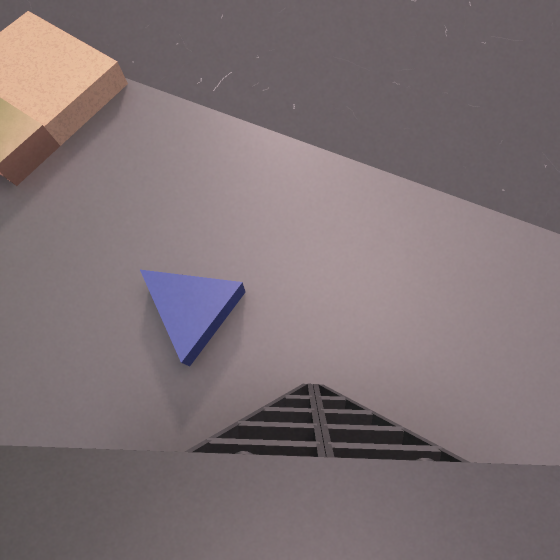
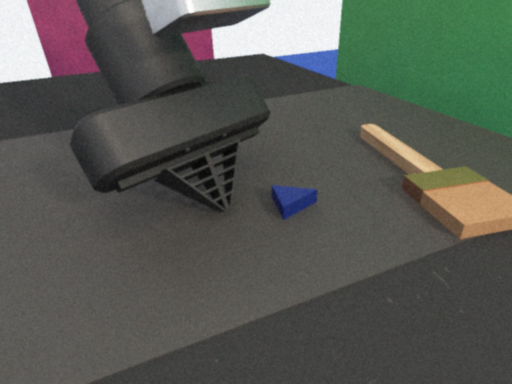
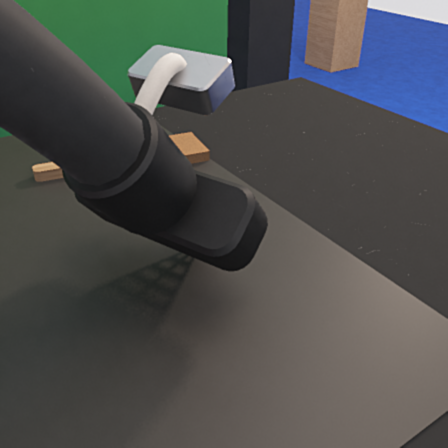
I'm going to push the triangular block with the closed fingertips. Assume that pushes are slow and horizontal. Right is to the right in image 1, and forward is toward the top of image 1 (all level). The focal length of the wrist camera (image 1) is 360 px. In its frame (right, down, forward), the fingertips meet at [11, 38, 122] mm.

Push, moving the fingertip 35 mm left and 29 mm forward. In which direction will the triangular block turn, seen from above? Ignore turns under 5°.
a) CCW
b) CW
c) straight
a
